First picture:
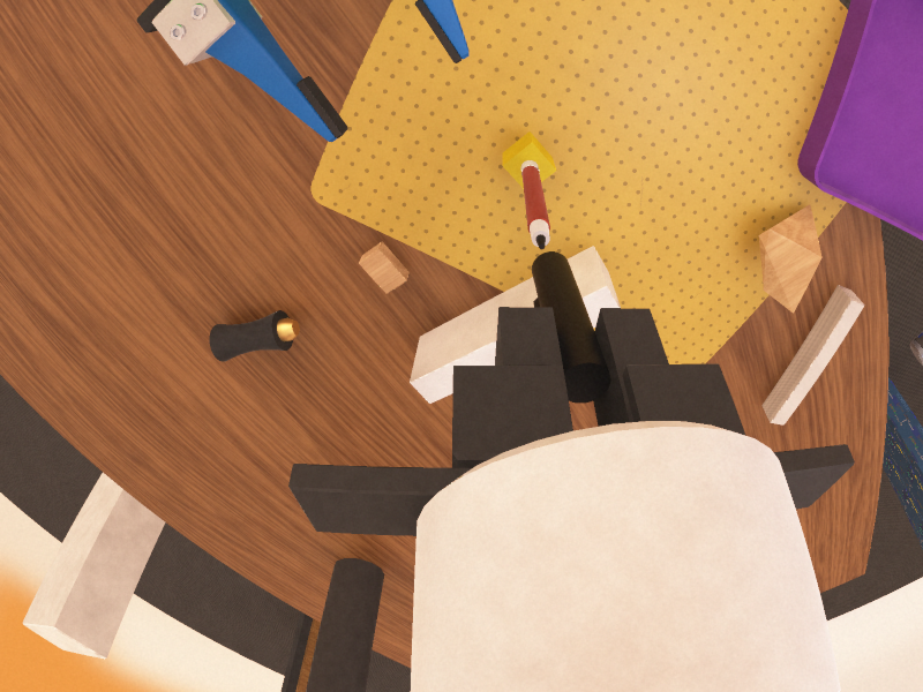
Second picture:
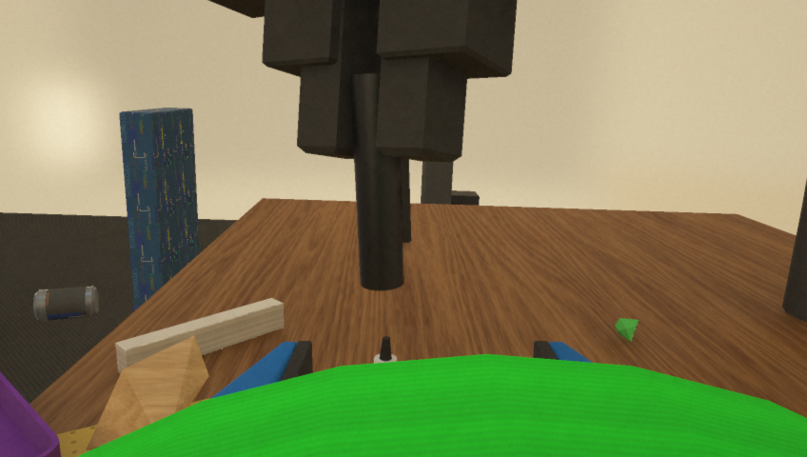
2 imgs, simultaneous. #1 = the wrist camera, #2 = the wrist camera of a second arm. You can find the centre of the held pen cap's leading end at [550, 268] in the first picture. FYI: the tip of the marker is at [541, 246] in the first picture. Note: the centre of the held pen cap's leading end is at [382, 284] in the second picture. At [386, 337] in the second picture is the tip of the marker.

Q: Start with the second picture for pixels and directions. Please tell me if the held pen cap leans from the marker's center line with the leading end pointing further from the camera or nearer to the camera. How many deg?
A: Nearer, 1°

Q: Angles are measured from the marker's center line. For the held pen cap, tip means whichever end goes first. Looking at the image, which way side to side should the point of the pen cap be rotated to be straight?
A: Left

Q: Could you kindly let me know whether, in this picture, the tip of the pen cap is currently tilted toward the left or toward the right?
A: The tip is tilted toward the right.

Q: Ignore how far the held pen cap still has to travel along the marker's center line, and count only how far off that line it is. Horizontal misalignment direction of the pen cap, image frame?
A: left
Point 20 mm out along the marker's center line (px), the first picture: [545, 274]
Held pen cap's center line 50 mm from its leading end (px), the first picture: [579, 363]
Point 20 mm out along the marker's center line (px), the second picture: [388, 272]
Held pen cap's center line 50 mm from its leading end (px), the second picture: [375, 104]
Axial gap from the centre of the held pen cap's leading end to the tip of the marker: 16.2 mm
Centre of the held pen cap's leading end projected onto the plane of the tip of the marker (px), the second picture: [380, 336]
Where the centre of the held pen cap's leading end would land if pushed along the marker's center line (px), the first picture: [546, 246]
